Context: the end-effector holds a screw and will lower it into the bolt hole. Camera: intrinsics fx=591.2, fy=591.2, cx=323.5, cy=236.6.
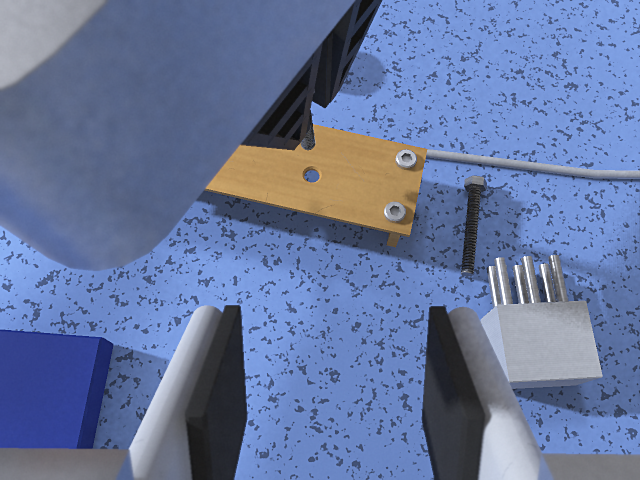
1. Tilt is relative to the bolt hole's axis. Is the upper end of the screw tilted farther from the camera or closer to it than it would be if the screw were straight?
closer

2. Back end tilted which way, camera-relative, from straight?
Toward the camera.

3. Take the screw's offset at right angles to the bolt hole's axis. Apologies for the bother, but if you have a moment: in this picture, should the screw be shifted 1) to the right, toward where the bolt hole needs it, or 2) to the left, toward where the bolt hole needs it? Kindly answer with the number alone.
1

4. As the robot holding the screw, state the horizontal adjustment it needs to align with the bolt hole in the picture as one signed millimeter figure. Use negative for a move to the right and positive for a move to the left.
-1.0 mm

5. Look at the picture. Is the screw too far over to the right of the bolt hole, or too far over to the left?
left
